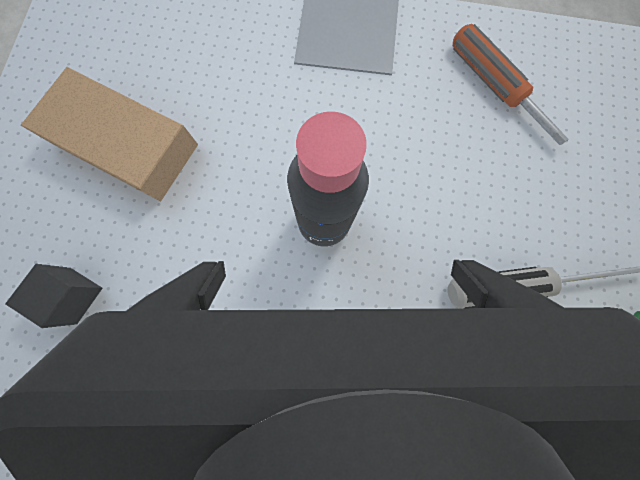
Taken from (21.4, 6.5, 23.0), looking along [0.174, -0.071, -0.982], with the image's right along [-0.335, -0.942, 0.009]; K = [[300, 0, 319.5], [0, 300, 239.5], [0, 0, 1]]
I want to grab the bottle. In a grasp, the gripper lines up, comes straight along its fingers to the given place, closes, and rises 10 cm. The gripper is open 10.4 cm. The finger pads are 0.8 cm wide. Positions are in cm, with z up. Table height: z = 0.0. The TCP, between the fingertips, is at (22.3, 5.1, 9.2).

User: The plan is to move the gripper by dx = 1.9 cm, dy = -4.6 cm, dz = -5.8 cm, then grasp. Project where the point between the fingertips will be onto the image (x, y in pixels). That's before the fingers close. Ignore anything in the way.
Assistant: (386, 226)

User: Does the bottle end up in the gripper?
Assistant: No.
